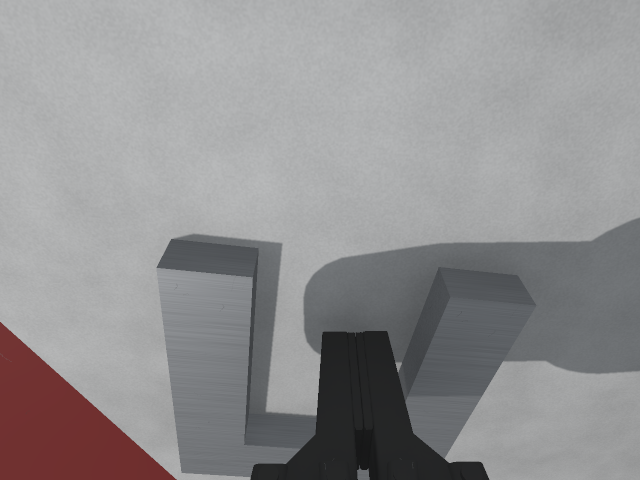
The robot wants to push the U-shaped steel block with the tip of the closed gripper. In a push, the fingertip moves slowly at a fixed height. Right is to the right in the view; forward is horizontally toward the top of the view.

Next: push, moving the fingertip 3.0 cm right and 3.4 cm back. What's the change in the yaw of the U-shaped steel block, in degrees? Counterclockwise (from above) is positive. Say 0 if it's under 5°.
-19

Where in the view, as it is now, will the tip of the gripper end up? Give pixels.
(428, 414)

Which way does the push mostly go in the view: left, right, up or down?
right

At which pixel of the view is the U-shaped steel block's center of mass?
(321, 402)

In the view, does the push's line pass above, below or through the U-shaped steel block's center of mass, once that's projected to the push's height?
Above it

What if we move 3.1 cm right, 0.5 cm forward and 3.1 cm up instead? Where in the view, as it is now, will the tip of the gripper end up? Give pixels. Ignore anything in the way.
(485, 438)
